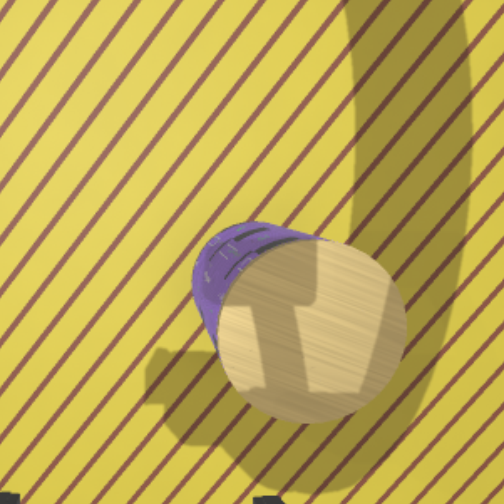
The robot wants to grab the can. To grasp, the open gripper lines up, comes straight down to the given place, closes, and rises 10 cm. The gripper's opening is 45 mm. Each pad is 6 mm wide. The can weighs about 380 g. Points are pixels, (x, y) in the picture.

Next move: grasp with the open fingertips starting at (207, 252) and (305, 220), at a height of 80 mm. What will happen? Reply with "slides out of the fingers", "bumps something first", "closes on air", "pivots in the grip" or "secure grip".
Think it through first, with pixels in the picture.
Way in: clear.
The fingers overlap it by 30 mm from their tips.
They meet a corner or a slope.
That's too steep for friction to hold.
Answer: slides out of the fingers
